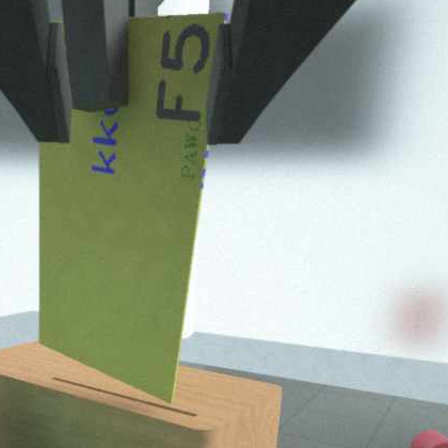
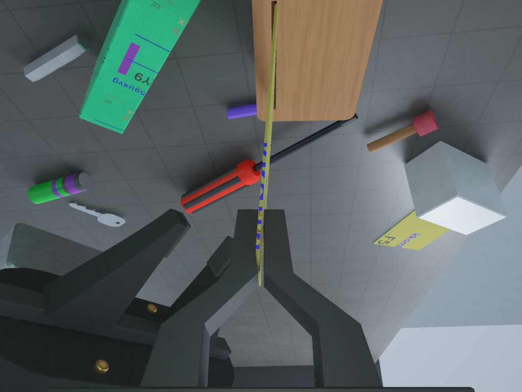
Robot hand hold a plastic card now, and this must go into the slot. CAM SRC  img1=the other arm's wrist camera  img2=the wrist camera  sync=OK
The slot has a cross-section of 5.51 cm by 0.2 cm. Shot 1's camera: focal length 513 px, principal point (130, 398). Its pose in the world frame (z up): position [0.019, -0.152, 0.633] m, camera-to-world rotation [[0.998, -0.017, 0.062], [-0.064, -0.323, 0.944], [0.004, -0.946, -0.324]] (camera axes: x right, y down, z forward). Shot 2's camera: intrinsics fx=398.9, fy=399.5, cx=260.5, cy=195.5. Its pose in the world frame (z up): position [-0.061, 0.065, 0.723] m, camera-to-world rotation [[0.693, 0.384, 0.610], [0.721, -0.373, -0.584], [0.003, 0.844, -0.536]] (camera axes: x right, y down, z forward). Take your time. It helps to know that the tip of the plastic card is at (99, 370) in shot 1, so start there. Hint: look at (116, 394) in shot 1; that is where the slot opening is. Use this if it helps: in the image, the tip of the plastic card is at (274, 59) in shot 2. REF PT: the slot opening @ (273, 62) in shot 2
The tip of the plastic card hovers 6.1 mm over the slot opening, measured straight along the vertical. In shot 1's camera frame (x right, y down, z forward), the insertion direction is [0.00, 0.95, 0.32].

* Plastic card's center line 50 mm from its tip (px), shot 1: (110, 192)
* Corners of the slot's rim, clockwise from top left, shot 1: (50, 378), (55, 377), (196, 414), (192, 416)
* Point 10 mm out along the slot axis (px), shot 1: (116, 361)
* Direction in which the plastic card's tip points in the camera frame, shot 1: [-0.08, 0.88, 0.47]
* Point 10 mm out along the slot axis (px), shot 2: (274, 78)
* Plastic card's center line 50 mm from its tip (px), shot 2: (266, 170)
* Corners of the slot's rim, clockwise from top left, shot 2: (271, 2), (276, 1), (275, 108), (271, 108)
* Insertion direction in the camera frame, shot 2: [0.00, -0.84, 0.54]
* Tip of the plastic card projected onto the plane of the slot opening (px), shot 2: (274, 49)
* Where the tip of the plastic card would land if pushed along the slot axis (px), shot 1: (100, 390)
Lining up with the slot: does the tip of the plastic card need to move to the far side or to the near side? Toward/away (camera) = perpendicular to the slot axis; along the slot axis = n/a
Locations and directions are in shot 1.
Near side
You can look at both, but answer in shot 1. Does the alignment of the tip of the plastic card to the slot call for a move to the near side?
Yes
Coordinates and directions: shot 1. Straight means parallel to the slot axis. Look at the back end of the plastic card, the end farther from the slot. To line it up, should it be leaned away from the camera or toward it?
Away
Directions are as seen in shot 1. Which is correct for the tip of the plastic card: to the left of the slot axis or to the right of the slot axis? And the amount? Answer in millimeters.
Left, 4.9 mm
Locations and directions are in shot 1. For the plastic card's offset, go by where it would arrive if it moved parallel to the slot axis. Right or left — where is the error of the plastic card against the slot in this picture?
Left
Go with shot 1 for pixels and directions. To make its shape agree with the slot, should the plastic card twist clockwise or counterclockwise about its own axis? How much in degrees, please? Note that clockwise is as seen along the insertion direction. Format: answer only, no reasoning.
Counterclockwise, 1.3 deg
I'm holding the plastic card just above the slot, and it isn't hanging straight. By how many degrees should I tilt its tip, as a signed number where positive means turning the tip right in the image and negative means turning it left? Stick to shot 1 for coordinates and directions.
4.1°
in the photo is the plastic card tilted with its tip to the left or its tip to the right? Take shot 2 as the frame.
right
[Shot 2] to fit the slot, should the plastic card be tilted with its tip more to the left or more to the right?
left
